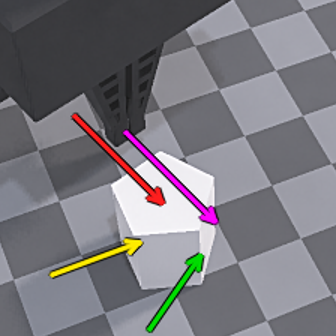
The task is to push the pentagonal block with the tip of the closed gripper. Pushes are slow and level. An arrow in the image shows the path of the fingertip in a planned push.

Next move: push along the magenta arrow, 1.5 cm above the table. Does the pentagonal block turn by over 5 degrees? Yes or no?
Yes
